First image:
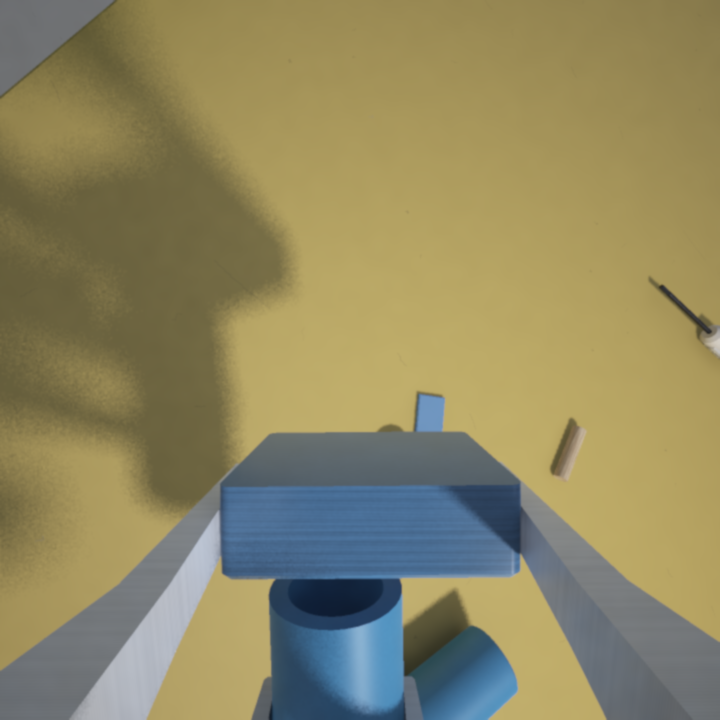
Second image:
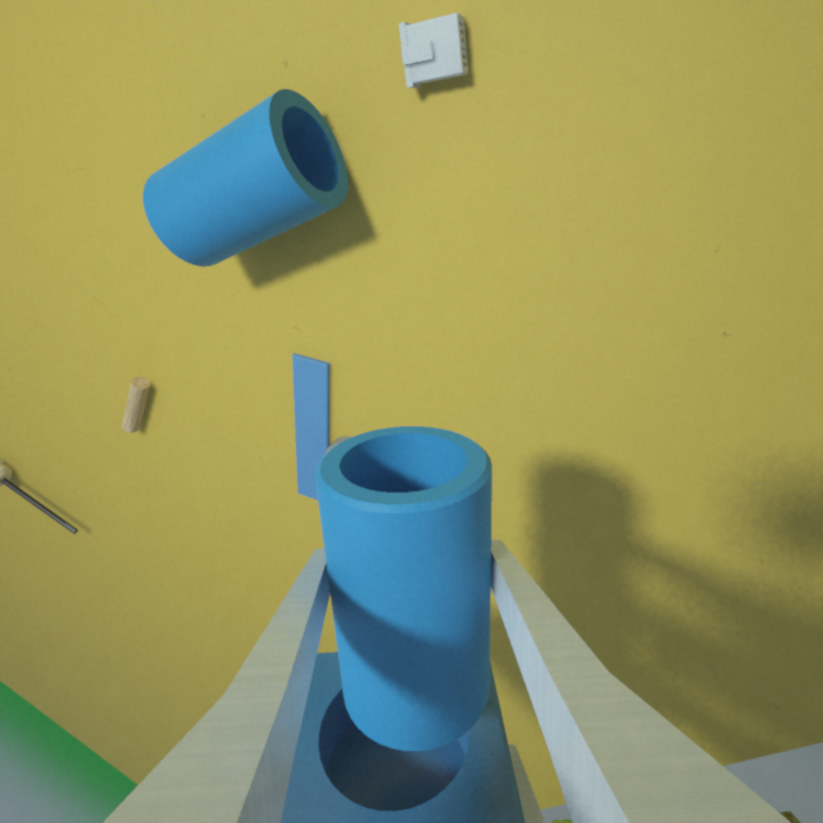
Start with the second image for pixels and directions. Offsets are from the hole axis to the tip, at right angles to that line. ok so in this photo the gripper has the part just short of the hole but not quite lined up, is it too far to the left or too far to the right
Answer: too far to the right
